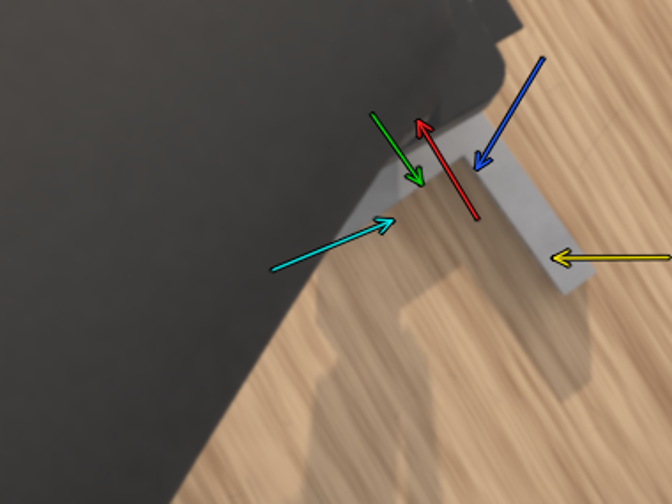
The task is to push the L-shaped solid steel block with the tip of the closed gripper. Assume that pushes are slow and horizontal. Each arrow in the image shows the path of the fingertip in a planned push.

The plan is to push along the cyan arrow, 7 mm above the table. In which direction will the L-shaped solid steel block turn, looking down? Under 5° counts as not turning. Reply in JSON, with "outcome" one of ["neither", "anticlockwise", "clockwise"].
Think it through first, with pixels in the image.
The push goes from [272, 270] to [391, 220].
In the image, it goes mostly right.
The center of mass is at [461, 191].
The push's line passes through the center of mass.
Pushing right, through the center of mass, slides it with almost no turn.
Answer: {"outcome": "neither"}
